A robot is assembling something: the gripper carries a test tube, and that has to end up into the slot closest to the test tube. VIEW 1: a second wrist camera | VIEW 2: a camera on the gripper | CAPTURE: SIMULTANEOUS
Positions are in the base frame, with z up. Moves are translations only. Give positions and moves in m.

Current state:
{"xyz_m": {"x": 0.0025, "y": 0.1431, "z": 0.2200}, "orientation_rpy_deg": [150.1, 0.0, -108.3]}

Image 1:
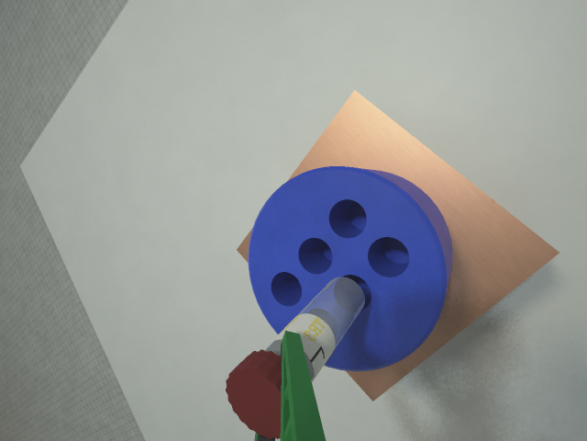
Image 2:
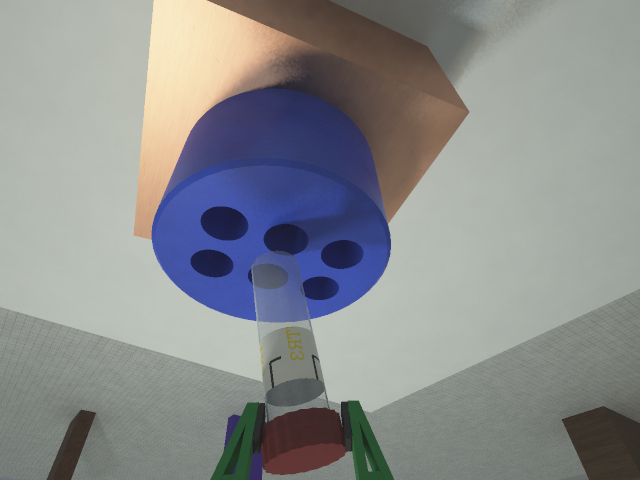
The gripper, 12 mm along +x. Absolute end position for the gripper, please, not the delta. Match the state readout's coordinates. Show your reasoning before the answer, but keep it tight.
Now at {"x": 0.0025, "y": 0.1431, "z": 0.2200}
Move by {"x": 0.0120, "y": 0.0000, "z": 0.0000}
x: 0.0025 + 0.0120 = 0.0145
y: 0.1431 + 0.0000 = 0.1431
z: 0.2200 + 0.0000 = 0.2200
Answer: {"x": 0.0145, "y": 0.1431, "z": 0.2200}
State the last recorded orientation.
[150.1, 0.0, -108.3]
